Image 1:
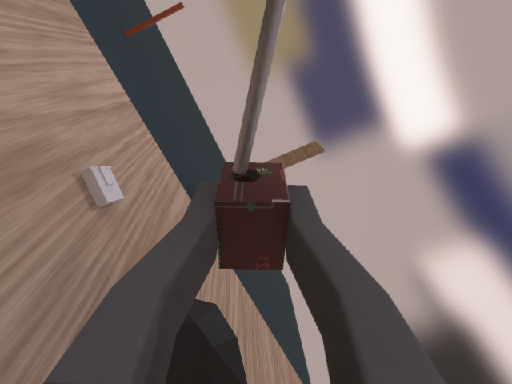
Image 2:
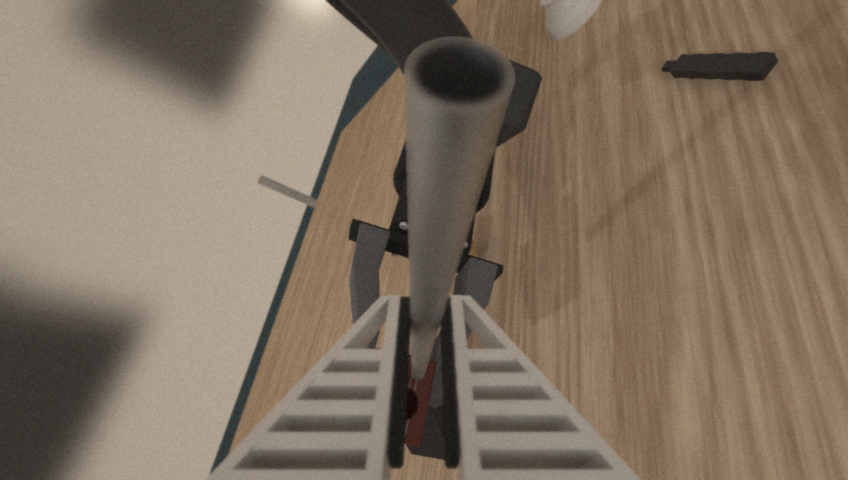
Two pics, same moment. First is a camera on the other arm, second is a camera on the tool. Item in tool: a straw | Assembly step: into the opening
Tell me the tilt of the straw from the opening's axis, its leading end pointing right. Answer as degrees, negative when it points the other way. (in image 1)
-11

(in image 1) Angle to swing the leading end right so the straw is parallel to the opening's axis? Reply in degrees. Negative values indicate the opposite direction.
11

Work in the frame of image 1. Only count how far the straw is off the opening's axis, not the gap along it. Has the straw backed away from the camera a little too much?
No

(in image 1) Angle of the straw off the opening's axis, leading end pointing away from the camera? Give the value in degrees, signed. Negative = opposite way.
-2

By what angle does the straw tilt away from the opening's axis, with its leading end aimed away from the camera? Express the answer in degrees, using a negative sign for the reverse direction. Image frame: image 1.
-2
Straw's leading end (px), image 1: (239,170)
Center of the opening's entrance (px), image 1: (245,175)
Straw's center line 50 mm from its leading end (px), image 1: (272,18)
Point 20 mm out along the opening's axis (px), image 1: (245,129)
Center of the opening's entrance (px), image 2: (403,403)
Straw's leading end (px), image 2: (418,373)
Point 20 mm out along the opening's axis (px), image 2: (413,401)
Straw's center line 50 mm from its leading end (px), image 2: (420,354)
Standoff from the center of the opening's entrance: 8 mm
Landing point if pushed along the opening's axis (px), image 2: (414,375)
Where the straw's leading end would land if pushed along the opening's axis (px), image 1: (239,188)

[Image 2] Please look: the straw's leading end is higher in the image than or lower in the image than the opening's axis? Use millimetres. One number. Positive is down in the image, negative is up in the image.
-11

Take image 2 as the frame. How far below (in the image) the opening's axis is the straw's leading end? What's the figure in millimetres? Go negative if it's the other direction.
-11
